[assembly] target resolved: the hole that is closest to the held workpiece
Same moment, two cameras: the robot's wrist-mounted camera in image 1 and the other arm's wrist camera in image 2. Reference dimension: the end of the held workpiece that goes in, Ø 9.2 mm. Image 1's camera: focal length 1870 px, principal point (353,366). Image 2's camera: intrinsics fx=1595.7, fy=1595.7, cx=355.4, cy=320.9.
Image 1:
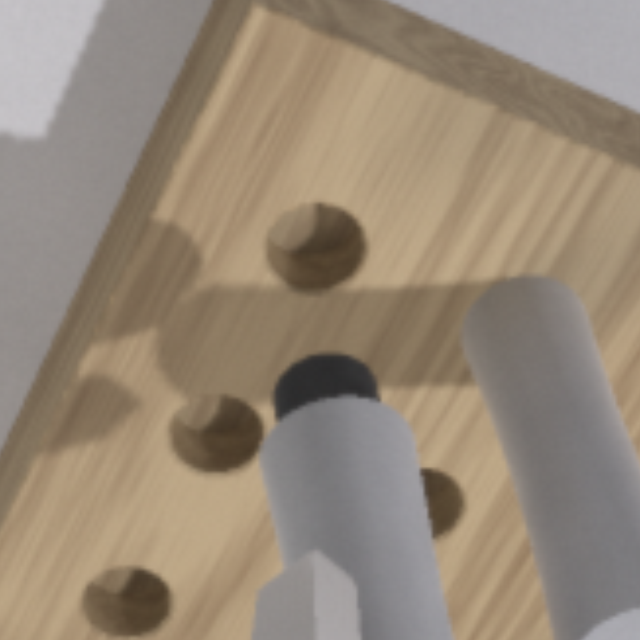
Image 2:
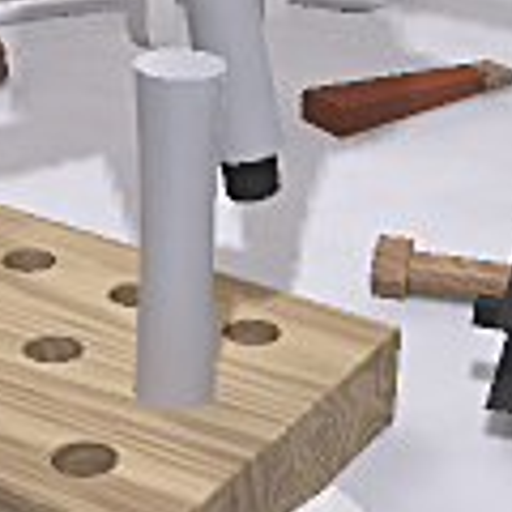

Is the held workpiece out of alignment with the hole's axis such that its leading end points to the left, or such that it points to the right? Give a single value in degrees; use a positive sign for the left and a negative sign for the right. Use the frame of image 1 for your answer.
2
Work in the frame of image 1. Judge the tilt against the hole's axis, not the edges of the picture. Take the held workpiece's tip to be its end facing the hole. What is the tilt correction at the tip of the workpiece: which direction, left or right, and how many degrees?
Right, 2°
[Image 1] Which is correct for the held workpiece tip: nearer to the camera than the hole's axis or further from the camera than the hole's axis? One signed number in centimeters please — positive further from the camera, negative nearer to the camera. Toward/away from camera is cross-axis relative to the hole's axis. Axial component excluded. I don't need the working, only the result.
0.1
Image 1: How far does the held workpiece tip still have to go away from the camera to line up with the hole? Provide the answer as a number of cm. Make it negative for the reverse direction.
-0.1
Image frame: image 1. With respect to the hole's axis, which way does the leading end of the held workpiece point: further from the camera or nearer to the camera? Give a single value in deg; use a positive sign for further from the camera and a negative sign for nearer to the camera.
-11
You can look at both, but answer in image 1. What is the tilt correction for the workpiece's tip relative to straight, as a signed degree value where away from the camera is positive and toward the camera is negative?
+11°
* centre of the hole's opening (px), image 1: (316,249)
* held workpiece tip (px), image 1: (324,390)
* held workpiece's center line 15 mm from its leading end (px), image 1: (349,511)
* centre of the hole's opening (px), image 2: (252,330)
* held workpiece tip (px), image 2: (253,190)
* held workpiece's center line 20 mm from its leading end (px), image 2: (234,78)
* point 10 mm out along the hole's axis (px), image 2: (254,278)
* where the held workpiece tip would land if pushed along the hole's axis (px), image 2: (248,326)
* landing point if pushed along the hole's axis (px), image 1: (302,257)
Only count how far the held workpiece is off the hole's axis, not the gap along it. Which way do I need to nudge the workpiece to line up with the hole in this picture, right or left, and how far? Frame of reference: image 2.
Right, 1 mm
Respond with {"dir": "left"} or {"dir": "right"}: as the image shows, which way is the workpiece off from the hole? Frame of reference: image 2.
{"dir": "left"}
